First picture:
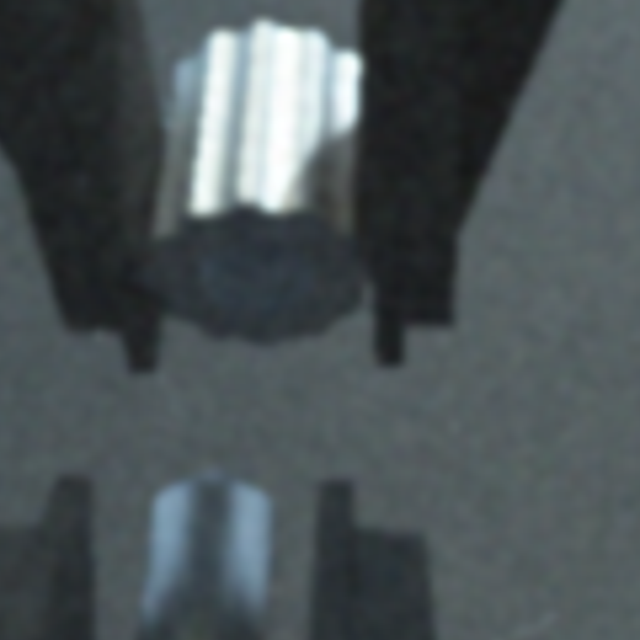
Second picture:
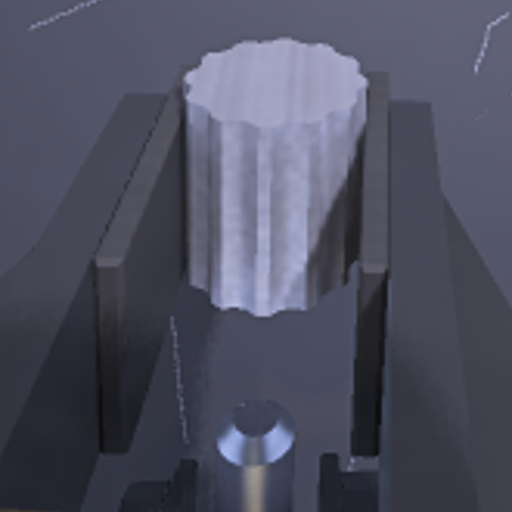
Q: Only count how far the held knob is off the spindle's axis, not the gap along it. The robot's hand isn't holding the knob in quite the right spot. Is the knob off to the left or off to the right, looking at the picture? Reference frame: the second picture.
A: It's off to the right.
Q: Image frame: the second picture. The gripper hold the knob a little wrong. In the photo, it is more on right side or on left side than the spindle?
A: Right side
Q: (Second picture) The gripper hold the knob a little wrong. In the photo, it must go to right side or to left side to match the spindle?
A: Left side
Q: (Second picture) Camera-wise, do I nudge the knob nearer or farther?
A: nearer
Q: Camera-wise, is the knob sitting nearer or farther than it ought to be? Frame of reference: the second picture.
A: farther
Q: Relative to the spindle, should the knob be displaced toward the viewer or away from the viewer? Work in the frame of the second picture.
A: Toward the viewer
